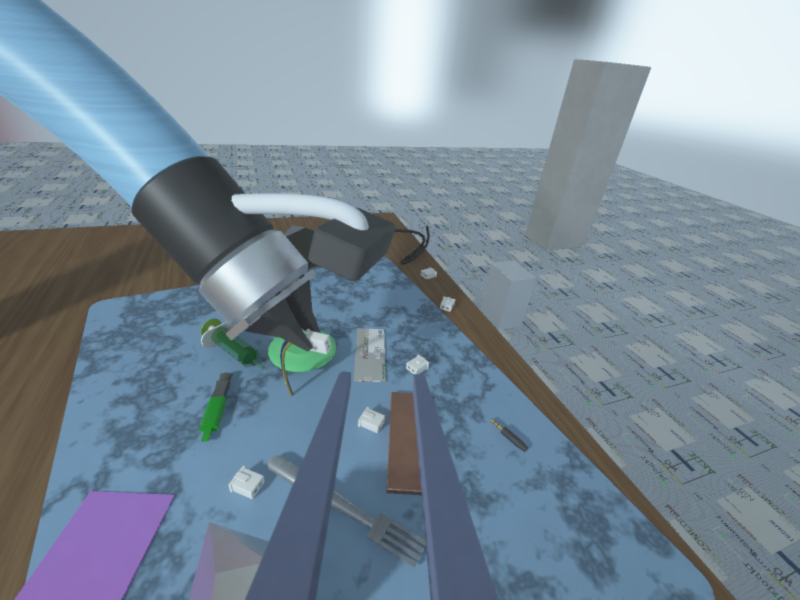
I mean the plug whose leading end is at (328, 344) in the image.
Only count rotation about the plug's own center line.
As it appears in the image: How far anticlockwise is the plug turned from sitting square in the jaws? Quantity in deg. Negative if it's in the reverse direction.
+17
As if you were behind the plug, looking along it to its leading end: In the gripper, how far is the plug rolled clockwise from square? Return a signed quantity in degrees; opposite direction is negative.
+17
